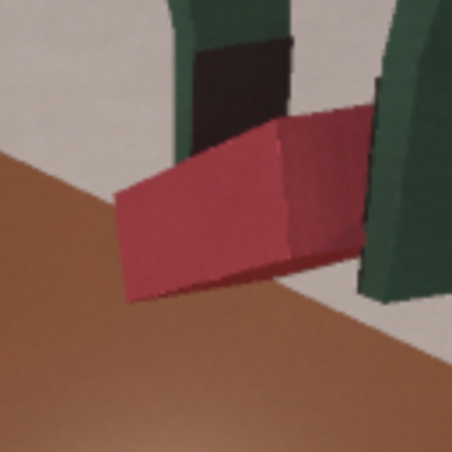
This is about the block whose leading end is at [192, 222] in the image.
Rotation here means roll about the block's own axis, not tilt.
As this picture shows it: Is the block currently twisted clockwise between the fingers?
no

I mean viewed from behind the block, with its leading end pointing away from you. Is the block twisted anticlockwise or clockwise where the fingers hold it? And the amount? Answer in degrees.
19.5° clockwise

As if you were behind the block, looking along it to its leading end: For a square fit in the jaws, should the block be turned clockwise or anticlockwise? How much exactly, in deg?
19.5° anticlockwise

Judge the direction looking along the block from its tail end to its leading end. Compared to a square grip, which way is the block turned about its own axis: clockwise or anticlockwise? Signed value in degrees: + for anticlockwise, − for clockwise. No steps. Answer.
-19.5
